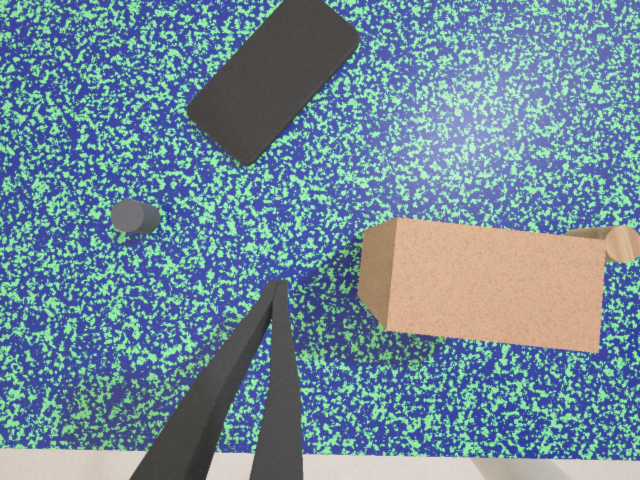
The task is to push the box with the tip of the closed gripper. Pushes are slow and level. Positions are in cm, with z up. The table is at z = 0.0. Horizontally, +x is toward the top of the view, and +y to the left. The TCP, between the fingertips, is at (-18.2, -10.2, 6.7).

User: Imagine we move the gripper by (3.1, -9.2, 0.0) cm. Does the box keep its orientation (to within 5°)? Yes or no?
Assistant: No

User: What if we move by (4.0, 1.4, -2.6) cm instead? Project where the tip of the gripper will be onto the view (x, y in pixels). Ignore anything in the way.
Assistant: (265, 225)
